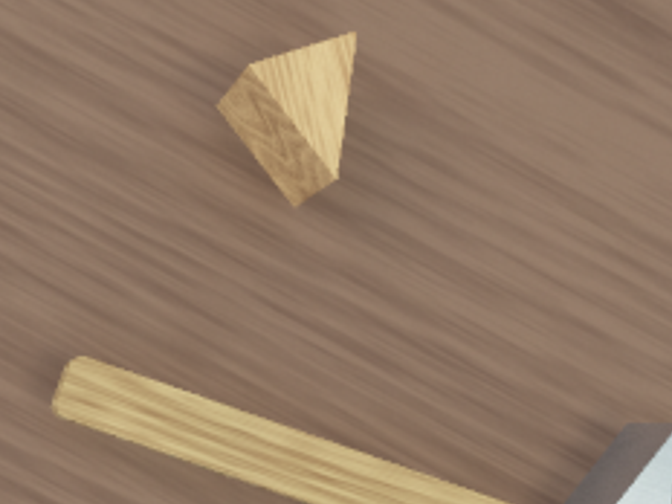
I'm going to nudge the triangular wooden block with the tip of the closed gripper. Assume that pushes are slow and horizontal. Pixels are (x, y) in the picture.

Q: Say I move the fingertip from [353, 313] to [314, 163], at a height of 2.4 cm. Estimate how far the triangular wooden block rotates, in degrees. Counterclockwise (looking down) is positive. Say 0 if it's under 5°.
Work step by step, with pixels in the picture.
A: In the picture, it goes mostly up.
The center of mass is at [292, 112]. Projected to the push's height, it's at [299, 106].
The push's line passes through the center of mass.
Pushing up, through the center of mass, slides it with almost no turn.
Answer: 0
